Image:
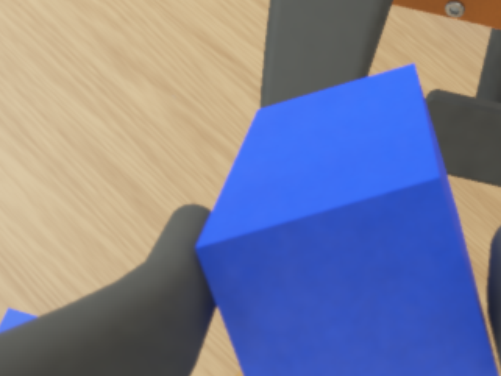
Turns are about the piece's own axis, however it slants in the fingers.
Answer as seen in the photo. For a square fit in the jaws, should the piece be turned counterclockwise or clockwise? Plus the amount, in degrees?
20° clockwise
